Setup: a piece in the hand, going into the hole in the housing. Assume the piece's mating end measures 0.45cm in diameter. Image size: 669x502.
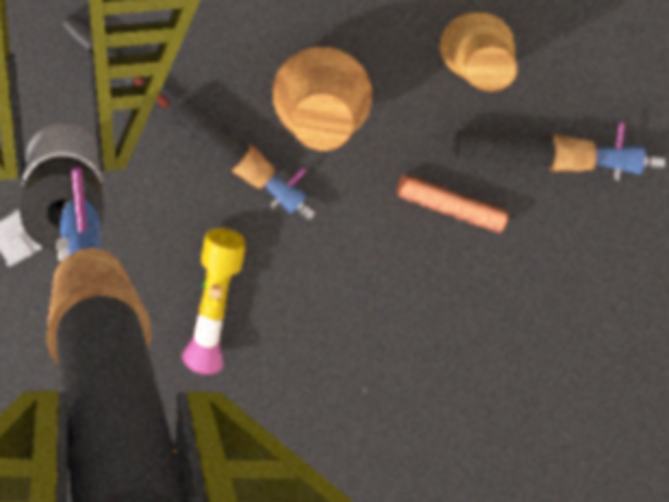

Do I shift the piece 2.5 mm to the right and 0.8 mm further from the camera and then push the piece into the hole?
Not yet. That move goes the wrong way. Swing the piece's tail end 4 degrees to the left, pivoting on its tip. Move the piece 2.5 mm to the left and 0.8 mm further from the camera. Then guide it straight in.
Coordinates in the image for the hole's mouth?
(61, 213)
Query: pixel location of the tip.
(77, 210)
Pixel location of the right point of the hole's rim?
(77, 213)
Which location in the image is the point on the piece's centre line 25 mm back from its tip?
(91, 292)
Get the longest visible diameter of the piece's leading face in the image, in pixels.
28
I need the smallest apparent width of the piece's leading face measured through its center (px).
26
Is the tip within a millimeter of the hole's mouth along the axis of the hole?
Yes
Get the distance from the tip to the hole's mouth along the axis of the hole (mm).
0.5
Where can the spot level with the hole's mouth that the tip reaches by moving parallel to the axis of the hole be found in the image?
(77, 209)
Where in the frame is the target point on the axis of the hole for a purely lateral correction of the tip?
(61, 215)
